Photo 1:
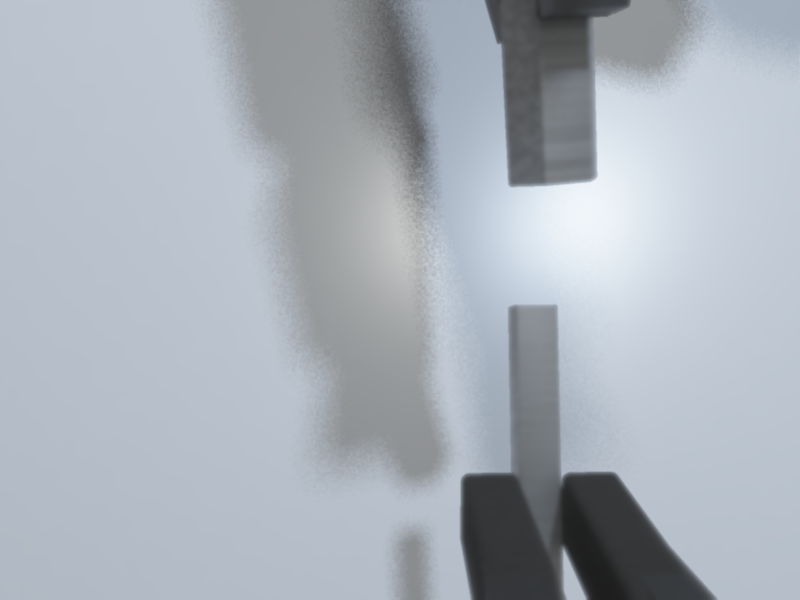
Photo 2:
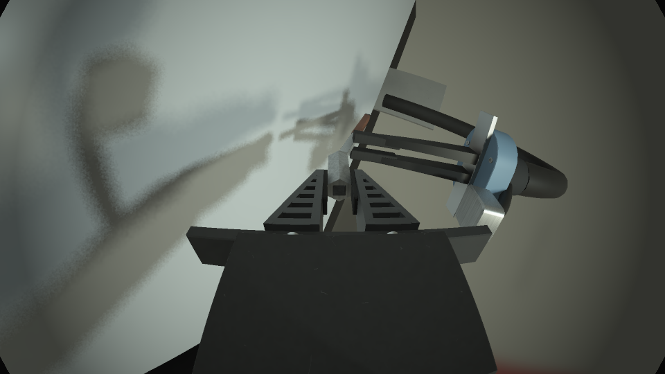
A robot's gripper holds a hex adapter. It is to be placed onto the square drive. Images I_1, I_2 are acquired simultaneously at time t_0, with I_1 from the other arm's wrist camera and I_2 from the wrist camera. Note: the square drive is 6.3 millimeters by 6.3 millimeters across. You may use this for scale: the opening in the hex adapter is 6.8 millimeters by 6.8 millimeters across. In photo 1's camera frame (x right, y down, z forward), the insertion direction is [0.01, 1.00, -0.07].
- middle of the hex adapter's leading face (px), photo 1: (553, 183)
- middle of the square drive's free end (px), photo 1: (532, 306)
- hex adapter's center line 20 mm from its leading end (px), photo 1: (548, 45)
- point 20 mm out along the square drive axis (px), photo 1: (529, 176)
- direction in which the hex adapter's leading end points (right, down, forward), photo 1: [0.08, 0.98, 0.20]
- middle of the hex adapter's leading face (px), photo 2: (338, 160)
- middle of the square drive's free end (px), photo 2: (342, 155)
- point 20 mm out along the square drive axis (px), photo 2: (336, 165)
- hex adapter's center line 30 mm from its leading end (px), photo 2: (339, 186)
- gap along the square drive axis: 18.8 mm
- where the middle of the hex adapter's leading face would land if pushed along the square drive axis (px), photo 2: (344, 151)
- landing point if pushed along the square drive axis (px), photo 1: (556, 305)
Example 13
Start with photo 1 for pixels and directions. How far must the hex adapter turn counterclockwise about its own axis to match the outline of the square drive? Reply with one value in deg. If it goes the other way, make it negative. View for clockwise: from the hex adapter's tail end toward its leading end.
-7.8
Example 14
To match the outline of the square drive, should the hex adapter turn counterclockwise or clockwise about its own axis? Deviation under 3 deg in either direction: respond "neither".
clockwise
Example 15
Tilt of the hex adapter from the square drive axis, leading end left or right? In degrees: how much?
right, 1.1 deg
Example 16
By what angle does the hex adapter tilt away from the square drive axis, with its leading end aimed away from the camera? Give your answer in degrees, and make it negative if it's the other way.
+15.8
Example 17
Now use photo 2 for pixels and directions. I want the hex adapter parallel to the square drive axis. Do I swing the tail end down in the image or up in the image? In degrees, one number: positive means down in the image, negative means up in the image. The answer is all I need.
-6.6
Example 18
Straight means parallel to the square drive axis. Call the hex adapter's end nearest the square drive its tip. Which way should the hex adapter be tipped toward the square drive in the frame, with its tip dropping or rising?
dropping
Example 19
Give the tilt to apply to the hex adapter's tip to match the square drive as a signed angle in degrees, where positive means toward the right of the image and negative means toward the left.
+14.4°
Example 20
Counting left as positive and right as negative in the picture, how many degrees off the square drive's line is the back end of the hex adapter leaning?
-14.4°
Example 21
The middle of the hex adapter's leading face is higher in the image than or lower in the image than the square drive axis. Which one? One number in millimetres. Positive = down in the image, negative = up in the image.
-3.4
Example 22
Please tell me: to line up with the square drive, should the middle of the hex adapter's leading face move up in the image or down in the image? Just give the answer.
down
